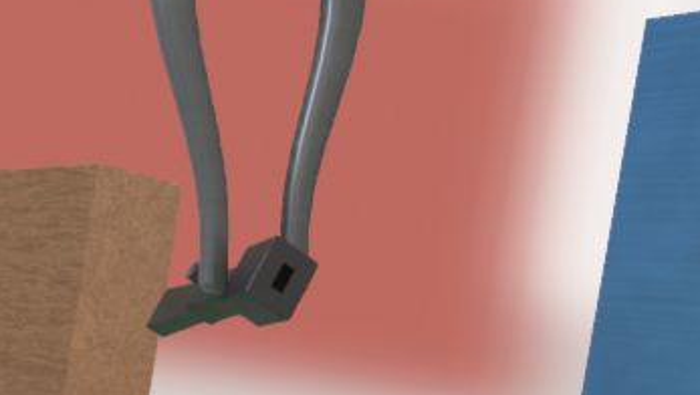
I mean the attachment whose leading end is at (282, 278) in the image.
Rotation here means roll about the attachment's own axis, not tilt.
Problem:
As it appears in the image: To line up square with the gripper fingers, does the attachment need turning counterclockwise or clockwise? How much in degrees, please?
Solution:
counterclockwise, 29°
